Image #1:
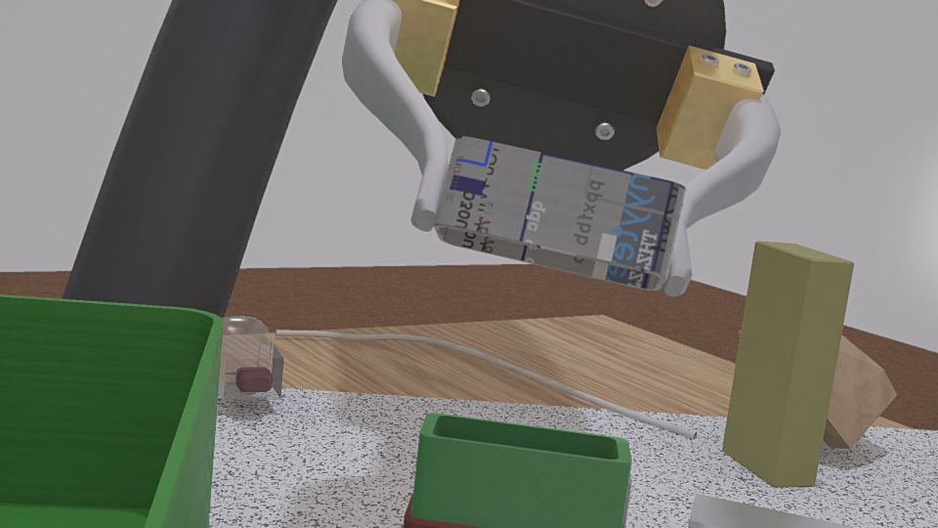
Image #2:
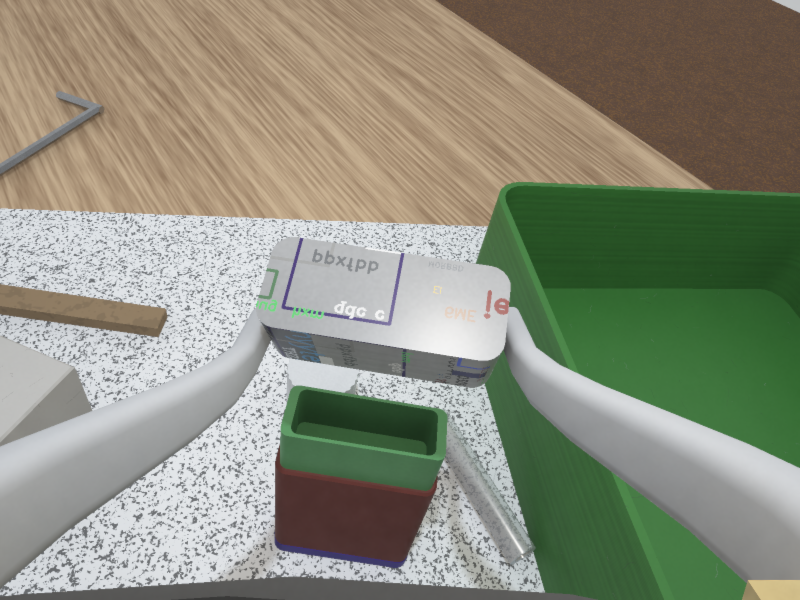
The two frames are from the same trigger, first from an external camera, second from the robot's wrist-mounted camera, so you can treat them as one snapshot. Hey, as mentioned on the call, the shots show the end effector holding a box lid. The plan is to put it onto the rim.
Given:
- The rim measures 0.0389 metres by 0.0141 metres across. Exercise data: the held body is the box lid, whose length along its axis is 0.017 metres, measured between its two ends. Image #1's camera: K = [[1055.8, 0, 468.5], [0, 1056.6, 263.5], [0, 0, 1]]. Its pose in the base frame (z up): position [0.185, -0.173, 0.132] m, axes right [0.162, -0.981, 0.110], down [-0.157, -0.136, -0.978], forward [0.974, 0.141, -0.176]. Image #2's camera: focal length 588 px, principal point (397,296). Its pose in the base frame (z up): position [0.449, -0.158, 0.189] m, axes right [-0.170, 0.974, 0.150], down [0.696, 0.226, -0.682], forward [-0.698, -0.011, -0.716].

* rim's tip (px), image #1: (526,436)
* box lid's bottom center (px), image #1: (548,258)
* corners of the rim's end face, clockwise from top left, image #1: (427,411), (627,438), (632,464), (418,435)
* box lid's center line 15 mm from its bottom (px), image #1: (566,180)
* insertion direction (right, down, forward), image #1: [-0.11, 0.98, 0.18]
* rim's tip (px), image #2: (366,421)
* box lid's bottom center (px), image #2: (386,330)
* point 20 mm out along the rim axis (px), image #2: (377,372)
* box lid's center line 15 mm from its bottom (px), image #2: (384,299)
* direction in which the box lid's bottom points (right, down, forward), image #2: [0.00, 0.41, 0.91]
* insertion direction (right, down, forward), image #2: [-0.15, 0.68, 0.72]
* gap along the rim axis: 33.9 mm
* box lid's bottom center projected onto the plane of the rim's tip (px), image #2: (366,421)
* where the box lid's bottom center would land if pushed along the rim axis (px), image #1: (525,436)
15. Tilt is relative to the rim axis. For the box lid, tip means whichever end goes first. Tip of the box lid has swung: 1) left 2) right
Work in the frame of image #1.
1
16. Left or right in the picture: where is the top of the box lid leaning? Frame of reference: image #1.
Right
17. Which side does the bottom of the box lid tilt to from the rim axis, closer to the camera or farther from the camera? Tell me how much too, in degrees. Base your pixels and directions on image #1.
closer, 20°
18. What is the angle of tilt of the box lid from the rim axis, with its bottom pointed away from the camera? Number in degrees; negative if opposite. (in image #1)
-20
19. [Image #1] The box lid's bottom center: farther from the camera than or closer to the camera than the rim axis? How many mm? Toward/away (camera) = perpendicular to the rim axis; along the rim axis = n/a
farther, 0.1 mm
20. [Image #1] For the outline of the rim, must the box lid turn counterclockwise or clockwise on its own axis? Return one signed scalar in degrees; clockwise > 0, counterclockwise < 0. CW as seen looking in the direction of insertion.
-3
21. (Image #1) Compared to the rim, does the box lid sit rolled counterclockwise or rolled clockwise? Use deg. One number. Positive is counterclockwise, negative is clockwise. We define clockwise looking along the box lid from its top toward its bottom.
-3
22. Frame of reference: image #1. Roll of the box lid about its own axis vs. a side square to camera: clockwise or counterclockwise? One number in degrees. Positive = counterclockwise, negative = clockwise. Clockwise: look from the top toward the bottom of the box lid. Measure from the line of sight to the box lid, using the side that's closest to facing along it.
-2
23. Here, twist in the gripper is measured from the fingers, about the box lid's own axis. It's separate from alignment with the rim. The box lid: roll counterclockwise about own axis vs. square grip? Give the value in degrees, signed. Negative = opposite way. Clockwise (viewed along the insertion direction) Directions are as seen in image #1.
-10
